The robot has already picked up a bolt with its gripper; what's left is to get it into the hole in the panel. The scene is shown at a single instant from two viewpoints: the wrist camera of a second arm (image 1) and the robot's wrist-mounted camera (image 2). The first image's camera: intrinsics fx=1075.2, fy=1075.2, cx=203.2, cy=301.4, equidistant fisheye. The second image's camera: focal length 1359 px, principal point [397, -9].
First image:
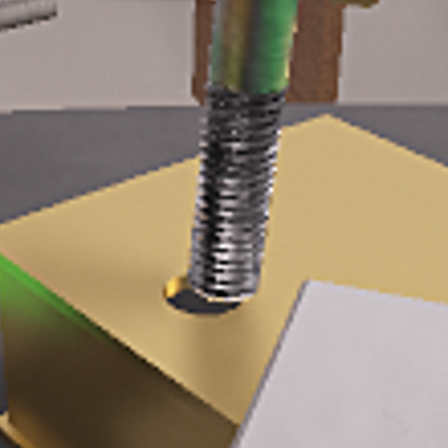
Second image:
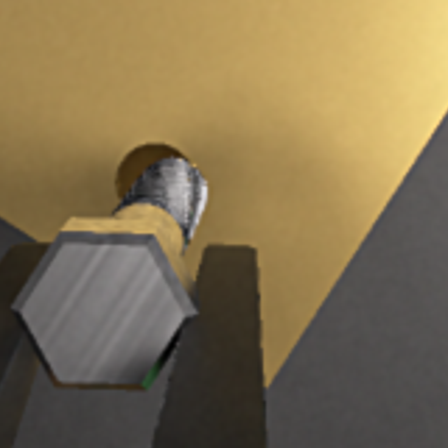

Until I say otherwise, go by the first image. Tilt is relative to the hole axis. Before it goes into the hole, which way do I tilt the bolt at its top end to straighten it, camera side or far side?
Far side

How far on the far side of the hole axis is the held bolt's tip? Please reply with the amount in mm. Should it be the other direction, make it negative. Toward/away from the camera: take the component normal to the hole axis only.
-1.9

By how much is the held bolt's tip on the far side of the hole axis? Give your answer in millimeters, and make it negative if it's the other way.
-1.9
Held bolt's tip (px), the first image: [223, 283]
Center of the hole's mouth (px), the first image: [203, 293]
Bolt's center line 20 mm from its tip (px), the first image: [235, 175]
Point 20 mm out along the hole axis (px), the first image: [208, 184]
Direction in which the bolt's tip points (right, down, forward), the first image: [-0.09, 0.81, 0.58]
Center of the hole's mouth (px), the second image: [155, 182]
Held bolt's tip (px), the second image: [171, 192]
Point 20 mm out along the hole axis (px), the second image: [129, 202]
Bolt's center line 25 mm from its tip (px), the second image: [152, 226]
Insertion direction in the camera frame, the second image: [0.02, -0.02, 1.00]
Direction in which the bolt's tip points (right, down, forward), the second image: [-0.05, -0.06, 1.00]
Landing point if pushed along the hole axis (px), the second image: [175, 188]
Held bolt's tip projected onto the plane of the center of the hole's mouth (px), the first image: [222, 300]
